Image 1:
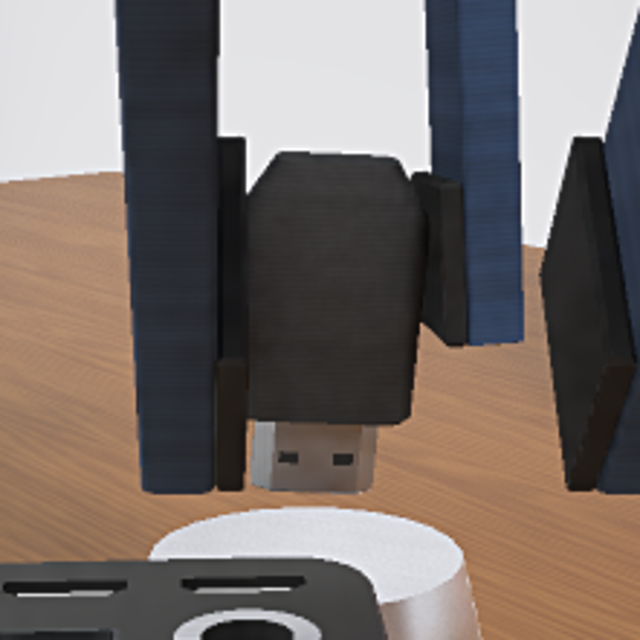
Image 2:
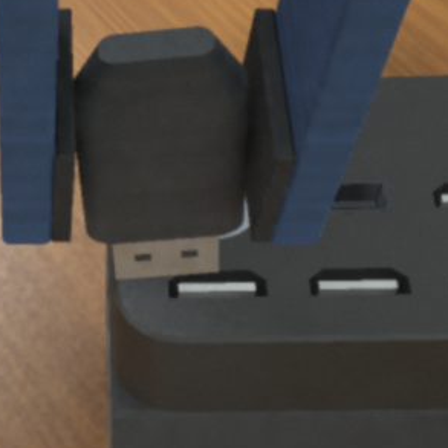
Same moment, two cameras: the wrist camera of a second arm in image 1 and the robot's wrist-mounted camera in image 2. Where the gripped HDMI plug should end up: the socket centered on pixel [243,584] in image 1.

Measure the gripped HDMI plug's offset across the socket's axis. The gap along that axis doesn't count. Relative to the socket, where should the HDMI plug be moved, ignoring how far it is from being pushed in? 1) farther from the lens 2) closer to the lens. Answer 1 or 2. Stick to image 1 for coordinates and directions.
2
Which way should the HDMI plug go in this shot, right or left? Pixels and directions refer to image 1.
It should go left.
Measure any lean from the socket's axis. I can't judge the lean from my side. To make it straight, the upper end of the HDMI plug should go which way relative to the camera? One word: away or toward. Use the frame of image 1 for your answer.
away
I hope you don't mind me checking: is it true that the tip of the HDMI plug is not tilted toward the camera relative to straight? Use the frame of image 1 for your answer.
Yes
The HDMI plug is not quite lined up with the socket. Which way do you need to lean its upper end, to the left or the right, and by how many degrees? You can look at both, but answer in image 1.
To the left, 4°
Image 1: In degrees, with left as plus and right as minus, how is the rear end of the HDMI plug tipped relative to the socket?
-4°
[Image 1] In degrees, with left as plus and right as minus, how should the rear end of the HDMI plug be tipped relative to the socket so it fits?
+4°
